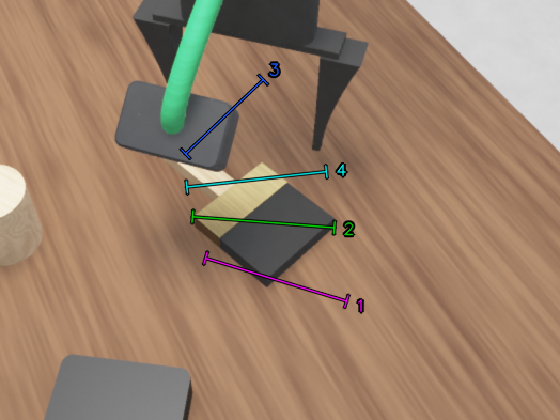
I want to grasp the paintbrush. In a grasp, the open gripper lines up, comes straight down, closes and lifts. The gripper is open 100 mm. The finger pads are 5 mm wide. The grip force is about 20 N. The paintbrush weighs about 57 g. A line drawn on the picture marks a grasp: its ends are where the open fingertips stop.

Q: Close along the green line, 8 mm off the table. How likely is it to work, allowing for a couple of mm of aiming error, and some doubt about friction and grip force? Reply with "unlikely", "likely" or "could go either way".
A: likely
